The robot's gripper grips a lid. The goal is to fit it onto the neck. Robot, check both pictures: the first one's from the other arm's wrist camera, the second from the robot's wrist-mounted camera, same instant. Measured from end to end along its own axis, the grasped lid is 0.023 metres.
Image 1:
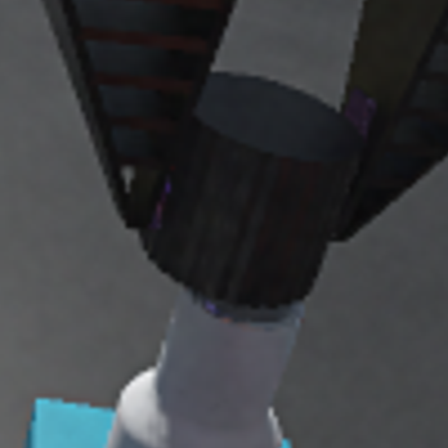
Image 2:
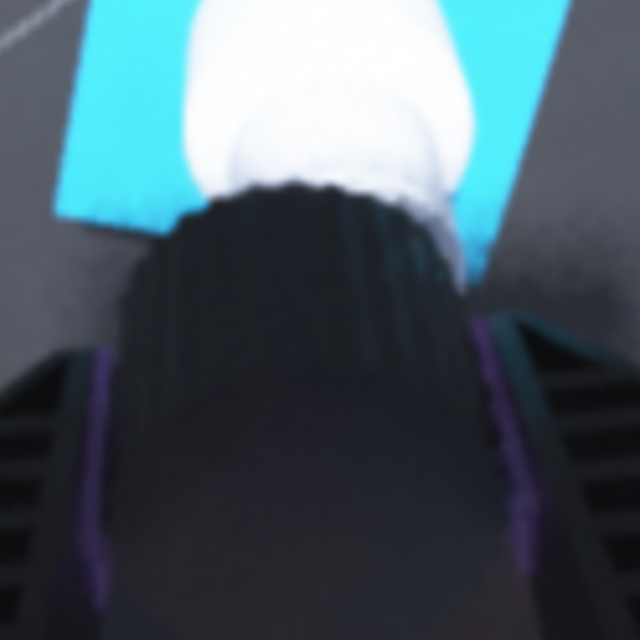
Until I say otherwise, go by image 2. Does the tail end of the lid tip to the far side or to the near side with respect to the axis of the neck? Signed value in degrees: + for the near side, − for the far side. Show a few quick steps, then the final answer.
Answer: Leading end at (291,328)
20 mm back along its center line: (305,498)
If it were straight, that would be at (303,495)
The difference has a component of 2.5 px to the far side
At about 11.43 px/mm, that's 2.5 / 11.43 = 0.2 mm
Its tail end leans asin(0.2 / 20) = 1° that way, so its leading end points to the near side
Answer: -1
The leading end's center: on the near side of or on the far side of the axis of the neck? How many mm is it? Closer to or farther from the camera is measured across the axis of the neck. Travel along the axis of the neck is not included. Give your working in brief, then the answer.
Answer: Image 2: leading end at (291,328), neck at (348,278)
Image 1: leading end at (227,255), neck at (245,292)
Let g be the gap along the axis, d the offset away from image 2's camera, and s the offset to the right in image 2
s ≈ -4.9 mm
In image 2 it looks 3.3 mm out along the axis: 0.54 g + 0.84 d + 0.03 s = 3.3
In image 1 it looks 4.2 mm out along the axis: 0.87 g - 0.41 d + 0.27 s = 4.2
Solving: g = 6.4 mm, d = 0.0 mm
Answer: 0.0 mm
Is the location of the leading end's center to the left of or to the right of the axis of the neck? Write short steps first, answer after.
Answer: Leading end at (291,328), neck at (348,278)
Gap along the axis ≈ 6.3 mm
Pushed straight on, it lands at (287,284)
Its miss has a component of 61.0 px left
Scale that way ≈ 12.49 px/mm
Offset = 61.0 / 12.49 = 4.9 mm
Answer: left
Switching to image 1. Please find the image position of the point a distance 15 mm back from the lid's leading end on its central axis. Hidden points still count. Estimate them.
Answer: (256,165)
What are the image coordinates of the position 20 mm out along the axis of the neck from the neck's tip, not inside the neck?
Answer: (282,174)
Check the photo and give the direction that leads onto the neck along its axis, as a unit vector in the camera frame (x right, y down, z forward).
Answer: [-0.15, 0.78, 0.61]
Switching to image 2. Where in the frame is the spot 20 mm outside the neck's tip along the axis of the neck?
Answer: (369,430)
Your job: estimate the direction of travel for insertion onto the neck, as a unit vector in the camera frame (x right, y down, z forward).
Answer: [-0.08, -0.43, 0.90]
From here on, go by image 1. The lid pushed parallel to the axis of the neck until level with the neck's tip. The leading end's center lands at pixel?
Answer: (216,292)
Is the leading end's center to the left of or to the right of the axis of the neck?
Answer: left
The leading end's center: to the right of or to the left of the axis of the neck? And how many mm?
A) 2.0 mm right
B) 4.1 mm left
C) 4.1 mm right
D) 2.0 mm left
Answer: B
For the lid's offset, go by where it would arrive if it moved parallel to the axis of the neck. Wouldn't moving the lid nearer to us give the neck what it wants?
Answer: No
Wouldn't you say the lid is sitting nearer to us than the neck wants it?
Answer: Yes
